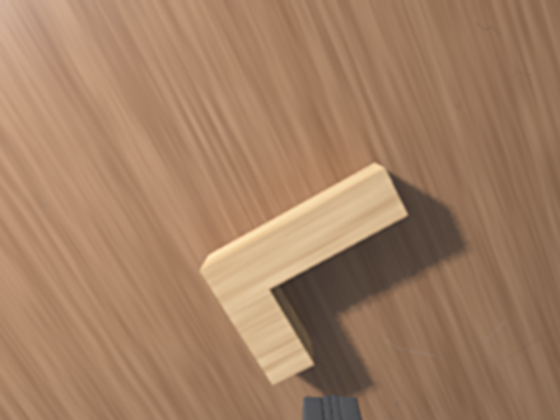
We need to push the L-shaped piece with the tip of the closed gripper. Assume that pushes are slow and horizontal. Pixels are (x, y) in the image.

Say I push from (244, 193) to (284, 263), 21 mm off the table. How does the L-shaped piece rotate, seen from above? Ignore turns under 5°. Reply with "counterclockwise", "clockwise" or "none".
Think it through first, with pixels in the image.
In the image, it goes mostly down.
The center of mass is at (291, 266). Projected to the push's height, it's at (291, 271).
The push's line passes through the center of mass.
Pushing down, through the center of mass, slides it with almost no turn.
Answer: none
